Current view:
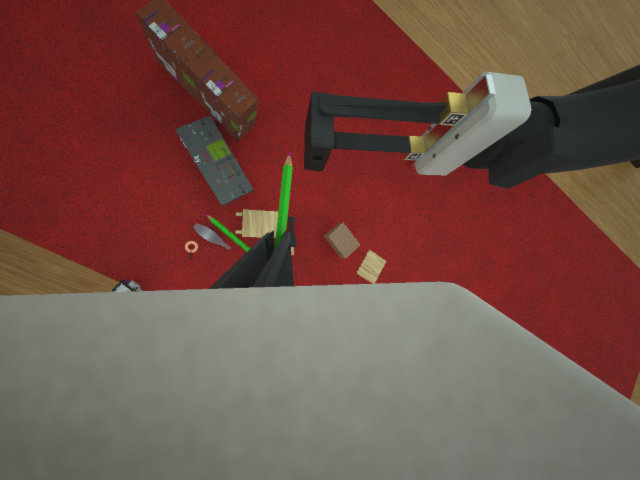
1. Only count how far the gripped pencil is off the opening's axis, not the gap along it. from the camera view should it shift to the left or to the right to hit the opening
to the right
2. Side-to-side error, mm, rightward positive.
-22.9 mm
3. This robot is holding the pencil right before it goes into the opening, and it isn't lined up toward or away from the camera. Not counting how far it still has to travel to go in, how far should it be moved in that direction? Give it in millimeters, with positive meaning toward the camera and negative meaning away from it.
-24.5 mm
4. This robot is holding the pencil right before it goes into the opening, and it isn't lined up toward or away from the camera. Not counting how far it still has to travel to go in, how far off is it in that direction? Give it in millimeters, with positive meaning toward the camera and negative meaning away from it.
+24.5 mm
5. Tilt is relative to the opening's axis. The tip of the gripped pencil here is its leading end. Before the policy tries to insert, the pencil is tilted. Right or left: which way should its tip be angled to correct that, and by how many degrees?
Left, 4 degrees
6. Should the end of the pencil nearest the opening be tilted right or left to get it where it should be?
left
